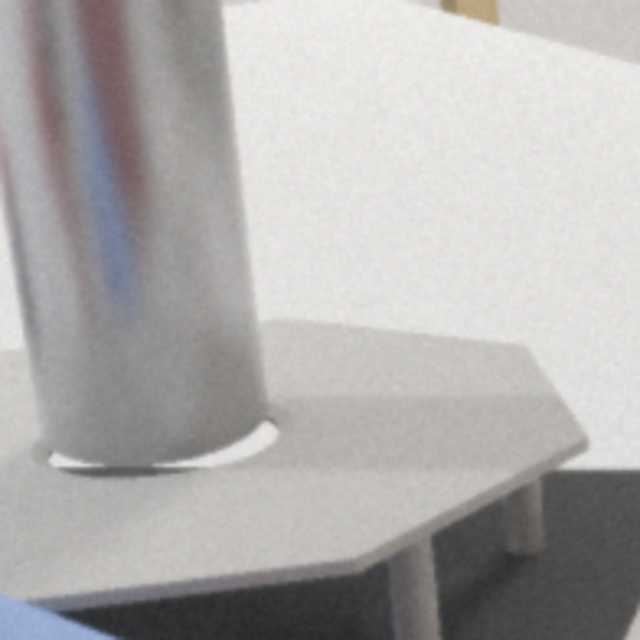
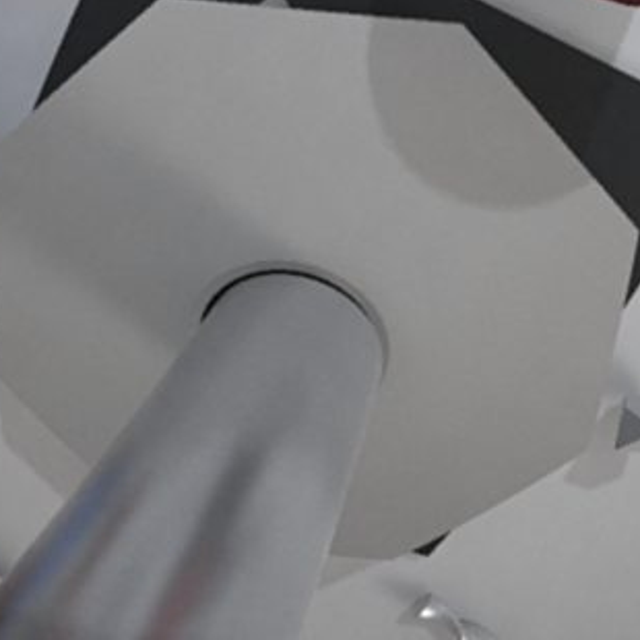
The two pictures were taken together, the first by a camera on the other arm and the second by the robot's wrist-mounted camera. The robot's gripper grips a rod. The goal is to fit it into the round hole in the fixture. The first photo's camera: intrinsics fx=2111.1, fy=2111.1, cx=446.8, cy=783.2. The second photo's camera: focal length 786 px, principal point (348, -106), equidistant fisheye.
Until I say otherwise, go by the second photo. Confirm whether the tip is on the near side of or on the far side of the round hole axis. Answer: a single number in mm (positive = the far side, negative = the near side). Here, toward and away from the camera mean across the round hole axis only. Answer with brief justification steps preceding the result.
The second photo: tip at (292, 352), round hole at (286, 348)
The first photo: tip at (155, 418), round hole at (163, 434)
Let g be the gap along the axis, d the offset away from the second photo's camera, and s the offset to the right in the second photo
s ≈ 1.1 mm
In the second photo it looks 0.3 mm out along the axis: 0.56 g + 0.83 d - 0.01 s = 0.3
In the first photo it looks 2.1 mm out along the axis: 0.96 g - 0.05 d + 0.28 s = 2.1
Solving: g = 1.8 mm, d = -0.9 mm
=> -0.9

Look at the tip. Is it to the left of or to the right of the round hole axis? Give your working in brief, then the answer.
Tip at (292, 352), round hole at (286, 348)
Gap along the axis ≈ 1.8 mm
Pushed straight in, it lands at (293, 346)
Its miss has a component of 7.0 px right
Scale that way ≈ 6.31 px/mm
Offset = 7.0 / 6.31 = 1.1 mm
=> right
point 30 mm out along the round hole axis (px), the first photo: (126, 190)
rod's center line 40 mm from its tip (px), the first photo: (107, 94)
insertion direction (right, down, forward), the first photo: [0.08, 0.89, 0.45]
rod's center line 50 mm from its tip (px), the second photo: (177, 575)
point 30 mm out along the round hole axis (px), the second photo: (254, 466)
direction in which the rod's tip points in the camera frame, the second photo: [0.18, 0.01, 0.98]
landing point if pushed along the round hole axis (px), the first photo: (157, 432)

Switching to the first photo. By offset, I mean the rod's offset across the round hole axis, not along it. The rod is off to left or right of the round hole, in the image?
Left

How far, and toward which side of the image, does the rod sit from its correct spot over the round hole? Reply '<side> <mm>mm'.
left 0.7mm
